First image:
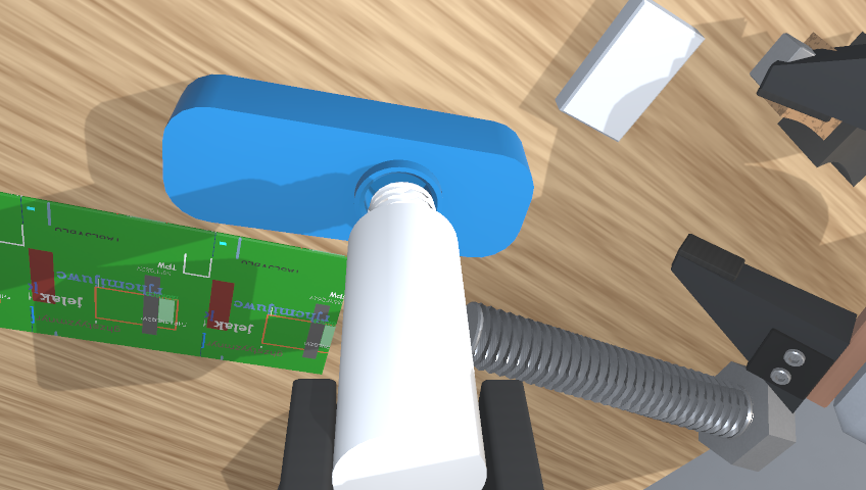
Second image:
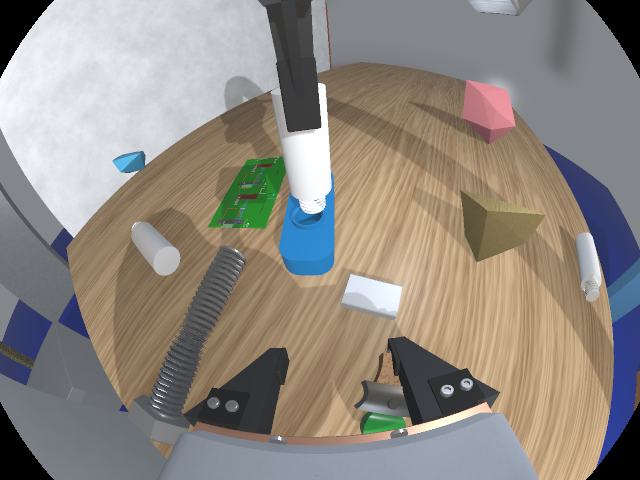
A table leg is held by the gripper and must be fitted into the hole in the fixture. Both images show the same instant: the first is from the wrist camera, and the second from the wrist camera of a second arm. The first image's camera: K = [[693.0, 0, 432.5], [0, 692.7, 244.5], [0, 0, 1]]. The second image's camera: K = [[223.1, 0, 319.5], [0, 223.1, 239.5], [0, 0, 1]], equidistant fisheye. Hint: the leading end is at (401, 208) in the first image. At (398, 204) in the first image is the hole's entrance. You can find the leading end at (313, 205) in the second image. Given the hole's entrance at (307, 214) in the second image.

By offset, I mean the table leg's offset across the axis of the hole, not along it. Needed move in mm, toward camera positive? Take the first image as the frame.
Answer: -4 mm
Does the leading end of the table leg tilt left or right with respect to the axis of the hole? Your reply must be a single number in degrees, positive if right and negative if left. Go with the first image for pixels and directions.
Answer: 0
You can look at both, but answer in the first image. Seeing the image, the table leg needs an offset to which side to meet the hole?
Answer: The left
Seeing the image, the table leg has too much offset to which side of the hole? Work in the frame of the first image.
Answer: The right
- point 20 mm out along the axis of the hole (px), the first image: (400, 256)
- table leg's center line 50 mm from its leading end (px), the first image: (406, 370)
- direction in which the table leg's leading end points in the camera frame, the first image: [-0.05, -0.63, 0.78]
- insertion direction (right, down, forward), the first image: [-0.06, -0.63, 0.78]
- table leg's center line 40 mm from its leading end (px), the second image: (305, 148)
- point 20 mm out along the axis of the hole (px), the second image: (303, 189)
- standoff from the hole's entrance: 7 mm
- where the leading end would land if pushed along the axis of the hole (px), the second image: (314, 213)
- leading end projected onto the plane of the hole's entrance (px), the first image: (401, 191)
